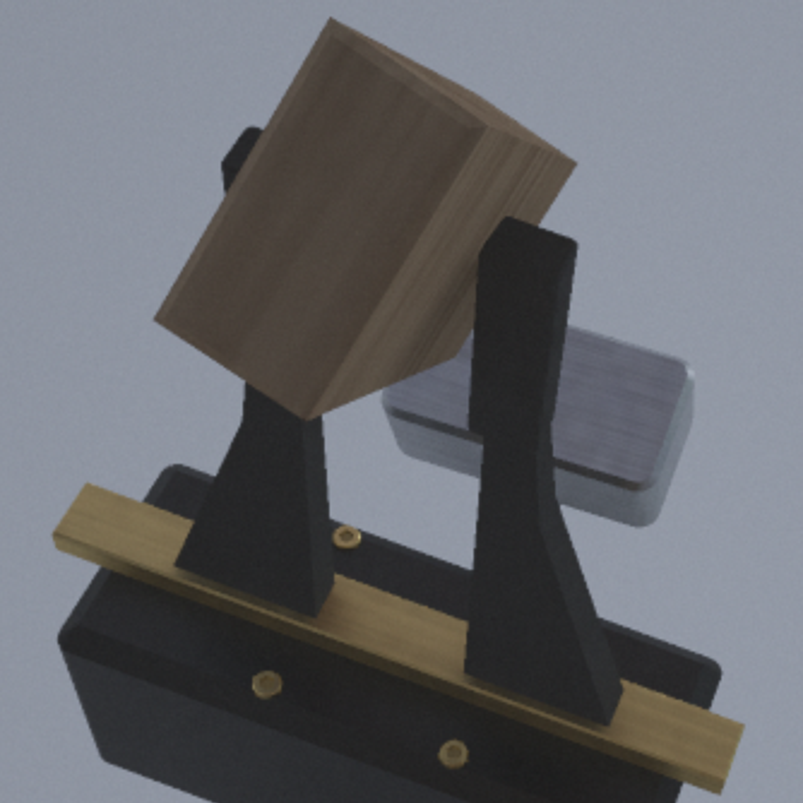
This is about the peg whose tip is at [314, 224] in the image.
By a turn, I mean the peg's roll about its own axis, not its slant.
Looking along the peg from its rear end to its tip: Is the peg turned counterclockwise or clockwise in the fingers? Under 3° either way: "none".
counterclockwise

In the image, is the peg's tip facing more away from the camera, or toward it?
toward
